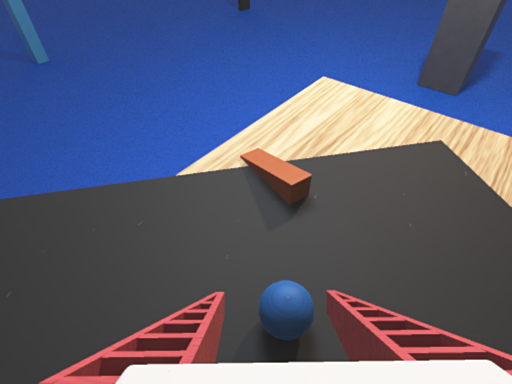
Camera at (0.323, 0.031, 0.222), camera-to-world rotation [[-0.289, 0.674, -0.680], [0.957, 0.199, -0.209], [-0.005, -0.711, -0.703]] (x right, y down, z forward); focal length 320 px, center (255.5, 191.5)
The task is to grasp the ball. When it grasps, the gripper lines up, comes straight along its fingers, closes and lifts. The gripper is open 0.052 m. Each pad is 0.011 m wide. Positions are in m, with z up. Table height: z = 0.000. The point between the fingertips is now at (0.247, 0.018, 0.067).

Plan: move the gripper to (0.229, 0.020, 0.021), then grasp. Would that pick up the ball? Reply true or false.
true
